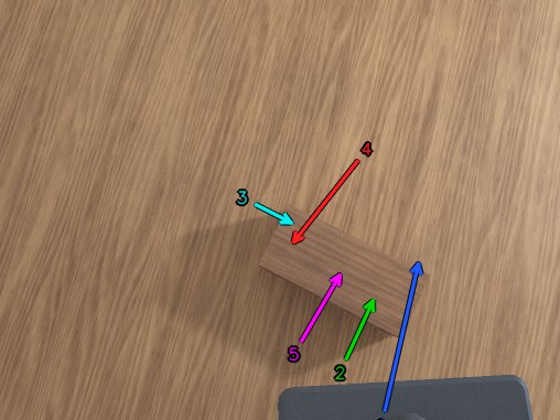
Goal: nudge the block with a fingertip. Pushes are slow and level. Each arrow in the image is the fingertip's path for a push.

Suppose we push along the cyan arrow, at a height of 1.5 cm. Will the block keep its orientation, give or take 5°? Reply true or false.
true
